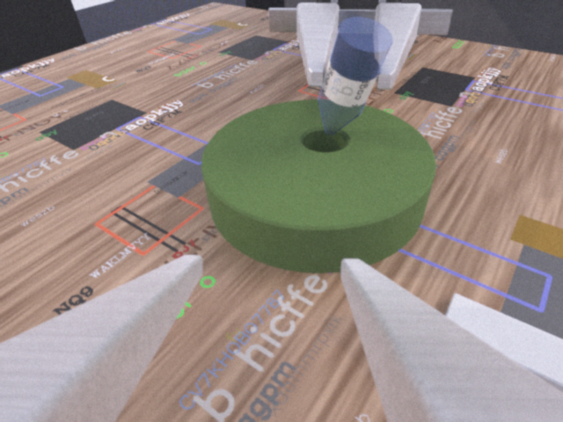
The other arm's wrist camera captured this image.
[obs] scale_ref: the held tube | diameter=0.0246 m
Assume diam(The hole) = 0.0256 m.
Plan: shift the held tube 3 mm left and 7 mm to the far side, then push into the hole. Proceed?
No. That move goes the wrong way. Swing the held tube's rear end 12° left and 17° to the far side, pivoting on its bottom. Move the held tube 3 mm left and 7 mm to the near side. Then push it straight in.
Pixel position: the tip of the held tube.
(330, 131)
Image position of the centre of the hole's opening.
(325, 138)
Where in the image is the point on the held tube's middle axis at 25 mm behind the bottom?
(341, 99)
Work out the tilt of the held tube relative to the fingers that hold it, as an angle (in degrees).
109
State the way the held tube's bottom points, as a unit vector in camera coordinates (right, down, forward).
[-0.14, 0.50, 0.85]
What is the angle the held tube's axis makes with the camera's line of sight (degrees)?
45
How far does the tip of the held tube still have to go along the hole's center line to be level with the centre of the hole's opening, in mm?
1 mm
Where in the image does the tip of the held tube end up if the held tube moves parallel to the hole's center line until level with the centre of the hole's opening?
(329, 133)
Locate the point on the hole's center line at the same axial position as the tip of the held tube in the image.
(325, 137)
